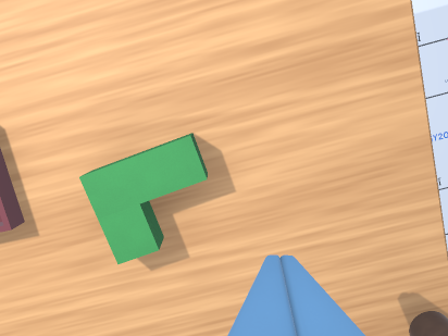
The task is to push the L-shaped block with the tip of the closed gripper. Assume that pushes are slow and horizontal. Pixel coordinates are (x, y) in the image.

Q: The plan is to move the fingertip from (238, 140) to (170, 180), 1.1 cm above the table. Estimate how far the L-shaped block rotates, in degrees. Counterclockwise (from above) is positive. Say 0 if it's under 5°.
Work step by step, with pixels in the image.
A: In the image, it goes mostly left.
The center of mass is at (142, 191).
The push's line passes through the center of mass.
Pushing left, through the center of mass, slides it with almost no turn.
Answer: 0
